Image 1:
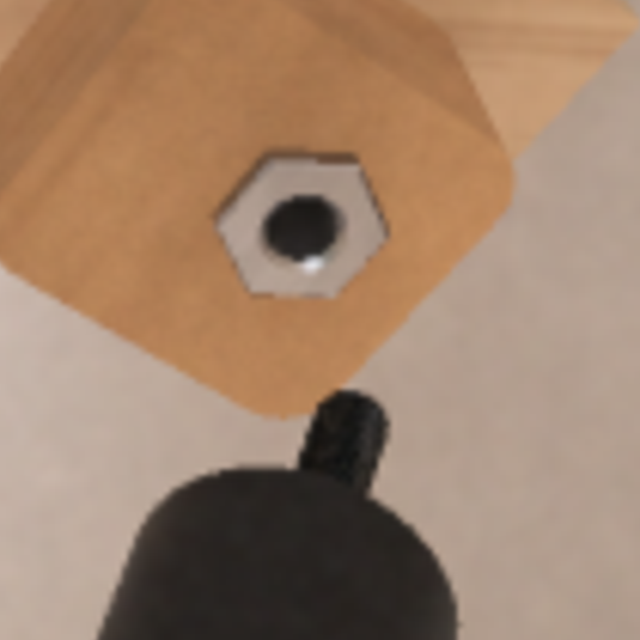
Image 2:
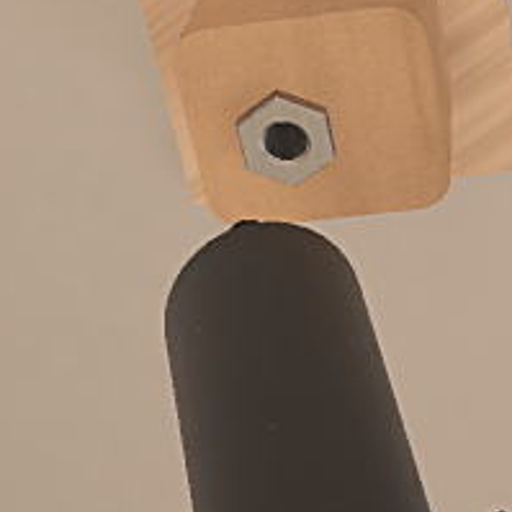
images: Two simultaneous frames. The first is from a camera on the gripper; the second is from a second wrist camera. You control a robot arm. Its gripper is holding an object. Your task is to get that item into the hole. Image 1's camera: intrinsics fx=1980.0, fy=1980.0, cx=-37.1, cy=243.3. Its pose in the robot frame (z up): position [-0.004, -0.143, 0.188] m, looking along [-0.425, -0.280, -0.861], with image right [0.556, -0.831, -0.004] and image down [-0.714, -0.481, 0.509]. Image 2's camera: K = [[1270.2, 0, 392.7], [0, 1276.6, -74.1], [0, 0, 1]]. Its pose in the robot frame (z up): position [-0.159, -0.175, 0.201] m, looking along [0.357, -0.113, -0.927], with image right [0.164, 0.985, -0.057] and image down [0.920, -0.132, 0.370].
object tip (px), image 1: [352, 419]
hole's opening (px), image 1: [303, 233]
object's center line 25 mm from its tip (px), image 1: [285, 615]
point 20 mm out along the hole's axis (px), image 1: [338, 357]
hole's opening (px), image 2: [284, 143]
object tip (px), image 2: [246, 239]
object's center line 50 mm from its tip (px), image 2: [293, 438]
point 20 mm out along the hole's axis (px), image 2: [265, 220]
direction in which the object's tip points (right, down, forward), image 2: [-0.20, -0.14, 0.97]
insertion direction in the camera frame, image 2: [0.06, -0.37, 0.93]
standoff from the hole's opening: 26.1 mm
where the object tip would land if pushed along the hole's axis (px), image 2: [274, 137]
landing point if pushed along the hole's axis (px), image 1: [305, 251]
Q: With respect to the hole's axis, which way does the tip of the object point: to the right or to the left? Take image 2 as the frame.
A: left
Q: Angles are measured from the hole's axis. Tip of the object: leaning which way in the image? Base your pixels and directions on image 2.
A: Left
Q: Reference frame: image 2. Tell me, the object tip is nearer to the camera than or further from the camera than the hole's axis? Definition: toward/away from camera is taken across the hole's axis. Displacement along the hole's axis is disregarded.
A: nearer
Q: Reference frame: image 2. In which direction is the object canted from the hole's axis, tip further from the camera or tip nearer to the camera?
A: further
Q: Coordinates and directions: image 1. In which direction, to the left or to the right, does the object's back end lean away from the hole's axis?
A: left
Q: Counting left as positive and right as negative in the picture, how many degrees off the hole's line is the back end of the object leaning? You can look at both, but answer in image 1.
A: 18.8°
